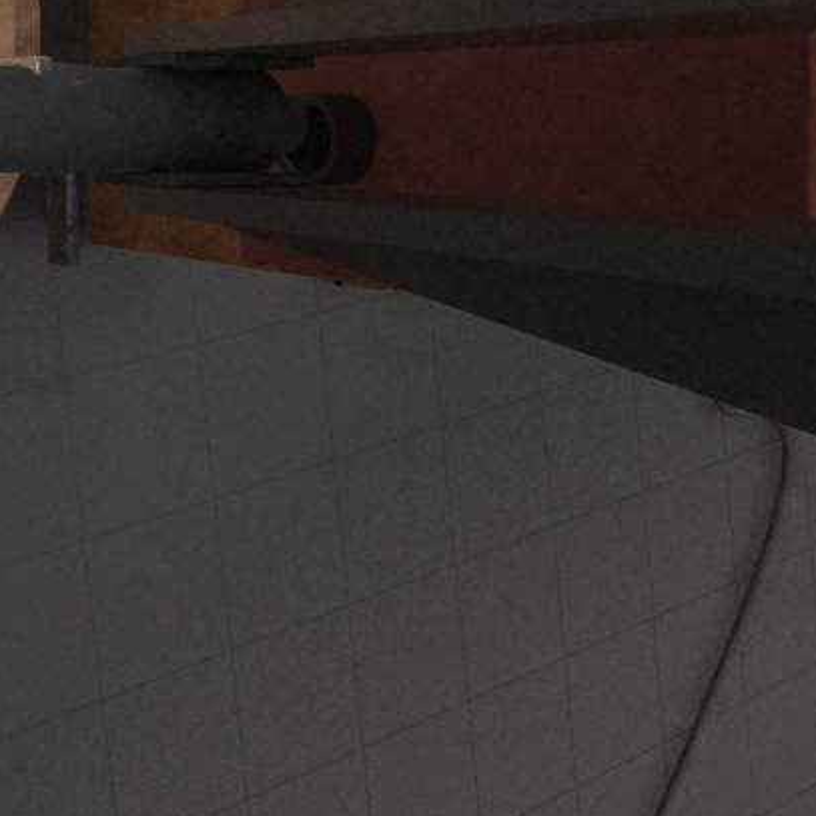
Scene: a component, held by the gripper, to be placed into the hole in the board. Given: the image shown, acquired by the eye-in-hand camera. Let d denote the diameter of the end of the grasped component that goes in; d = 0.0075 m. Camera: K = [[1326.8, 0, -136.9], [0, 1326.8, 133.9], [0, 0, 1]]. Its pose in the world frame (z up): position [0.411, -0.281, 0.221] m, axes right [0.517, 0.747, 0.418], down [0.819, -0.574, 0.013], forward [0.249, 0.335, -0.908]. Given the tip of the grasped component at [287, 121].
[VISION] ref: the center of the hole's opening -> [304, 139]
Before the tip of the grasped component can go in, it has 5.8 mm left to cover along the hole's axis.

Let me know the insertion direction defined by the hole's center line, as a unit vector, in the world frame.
[0.58, 0.82, 0.00]
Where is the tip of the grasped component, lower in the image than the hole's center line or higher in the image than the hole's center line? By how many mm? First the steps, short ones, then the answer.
Tip at [287, 121], hole at [304, 139]
Gap along the axis ≈ 5.8 mm
Pushed straight in, it lands at [323, 121]
Its miss has a component of 17.6 px up in the image
Scale that way ≈ 7.97 px/mm
Offset = 17.6 / 7.97 = 2.2 mm
Answer: Higher, 2.2 mm
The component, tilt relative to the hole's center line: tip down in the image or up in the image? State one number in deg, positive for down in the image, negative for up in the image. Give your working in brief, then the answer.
Tip at [287, 121]
30 mm back along its center line: [81, 119]
If it were straight, that would be at [81, 119]
The difference has a component of 0.0 px up in the image
At about 8.85 px/mm, that's 0.0 / 8.85 = 0.0 mm
Its back end leans asin(0.0 / 30) = 0° that way
Answer: 0
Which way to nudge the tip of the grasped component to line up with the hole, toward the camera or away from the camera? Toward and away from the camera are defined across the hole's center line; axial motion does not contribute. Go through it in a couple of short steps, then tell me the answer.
Tip at [287, 121], hole at [304, 139]
Gap along the axis ≈ 5.8 mm
Pushed straight in, it lands at [323, 121]
Its miss has a component of 19.2 px toward the camera
Scale that way ≈ 5.79 px/mm
Offset = 19.2 / 5.79 = 3.3 mm
Answer: Away
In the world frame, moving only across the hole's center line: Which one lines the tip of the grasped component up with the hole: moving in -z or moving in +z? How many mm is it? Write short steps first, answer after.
Move down in the image ≈ 2.2 mm, along [0.82, -0.58, 0.01]
Move away from the camera ≈ 3.3 mm, along [0.01, 0.00, -1.00]
z: 2.2 × 0.01 + 3.3 × -1.0 = -3.3 mm
Answer: -z, 3.3 mm
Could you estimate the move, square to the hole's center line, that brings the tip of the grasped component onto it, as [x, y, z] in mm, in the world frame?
[1.8, -1.3, -3.3]
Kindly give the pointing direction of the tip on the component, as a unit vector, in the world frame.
[0.58, 0.82, 0.00]
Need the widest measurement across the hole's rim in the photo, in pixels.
65 px
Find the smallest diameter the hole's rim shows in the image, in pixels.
47 px
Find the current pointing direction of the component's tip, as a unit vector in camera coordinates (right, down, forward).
[0.91, 0.00, 0.42]
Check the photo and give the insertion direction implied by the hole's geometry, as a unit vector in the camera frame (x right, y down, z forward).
[0.91, 0.00, 0.42]
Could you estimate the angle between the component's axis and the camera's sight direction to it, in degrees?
48 deg
